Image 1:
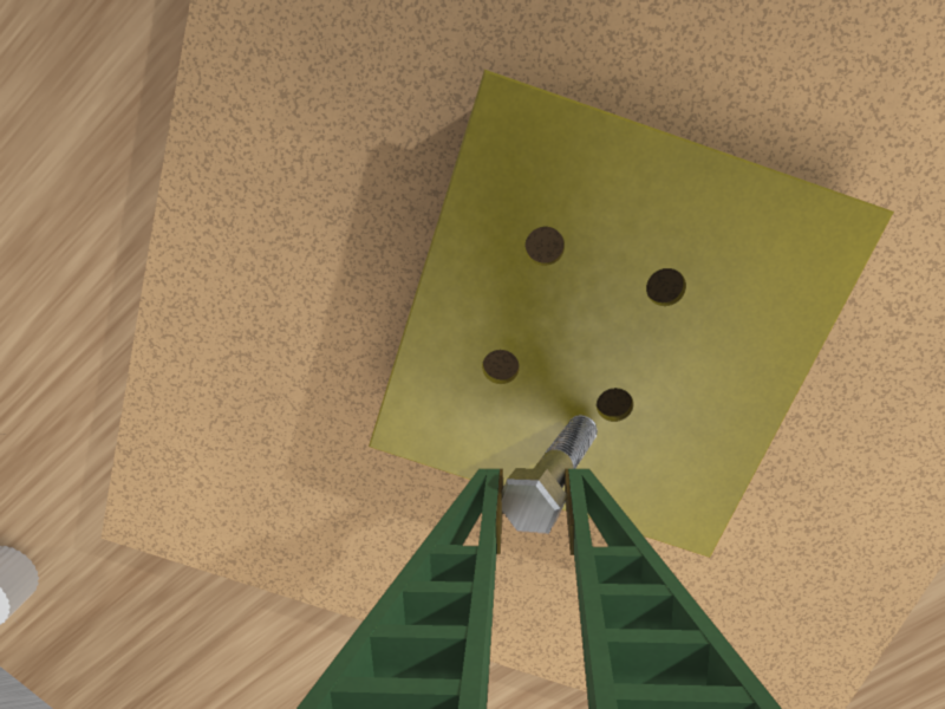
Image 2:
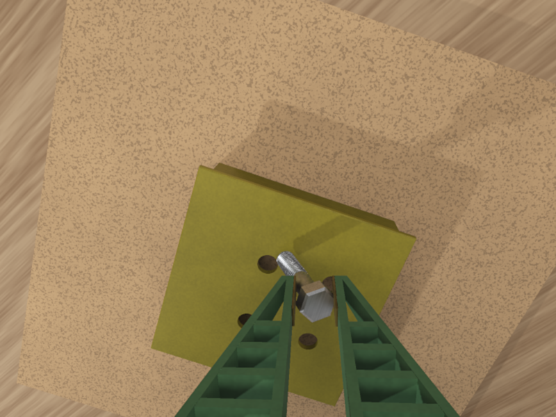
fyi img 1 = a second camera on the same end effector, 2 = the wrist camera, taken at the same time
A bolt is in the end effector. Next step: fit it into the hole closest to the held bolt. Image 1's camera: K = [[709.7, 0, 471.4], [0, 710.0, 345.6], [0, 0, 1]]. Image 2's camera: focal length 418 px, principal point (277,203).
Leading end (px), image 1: (583,428)
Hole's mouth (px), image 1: (614,404)
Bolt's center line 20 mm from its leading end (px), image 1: (548,477)
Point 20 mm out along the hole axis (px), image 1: (628,453)
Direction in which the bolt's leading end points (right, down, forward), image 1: [0.43, -0.32, 0.85]
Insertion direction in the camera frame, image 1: [0.07, -0.33, 0.94]
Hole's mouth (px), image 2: (267,264)
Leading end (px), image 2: (285,258)
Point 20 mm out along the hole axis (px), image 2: (261,295)
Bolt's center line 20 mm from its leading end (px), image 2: (306,287)
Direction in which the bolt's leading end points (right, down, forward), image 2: [-0.29, -0.30, 0.91]
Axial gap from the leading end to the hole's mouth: 2.9 mm
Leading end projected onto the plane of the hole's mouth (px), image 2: (285,254)
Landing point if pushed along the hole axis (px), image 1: (581,422)

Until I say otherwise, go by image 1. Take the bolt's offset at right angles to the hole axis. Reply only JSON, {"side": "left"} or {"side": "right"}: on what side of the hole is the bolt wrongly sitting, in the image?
{"side": "left"}

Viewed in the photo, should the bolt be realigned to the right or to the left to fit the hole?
Right

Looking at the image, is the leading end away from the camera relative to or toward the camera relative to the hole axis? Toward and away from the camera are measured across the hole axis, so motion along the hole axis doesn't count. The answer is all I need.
Away

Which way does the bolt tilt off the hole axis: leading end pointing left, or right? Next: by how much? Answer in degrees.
21° right

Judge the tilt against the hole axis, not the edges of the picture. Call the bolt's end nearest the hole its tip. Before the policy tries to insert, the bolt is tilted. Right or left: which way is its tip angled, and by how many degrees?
Right, 21 degrees

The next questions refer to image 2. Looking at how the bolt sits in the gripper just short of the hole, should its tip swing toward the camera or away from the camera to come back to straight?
Its tip should swing 4° toward the camera.

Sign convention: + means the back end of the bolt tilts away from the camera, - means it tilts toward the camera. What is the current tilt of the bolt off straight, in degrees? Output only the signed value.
-4
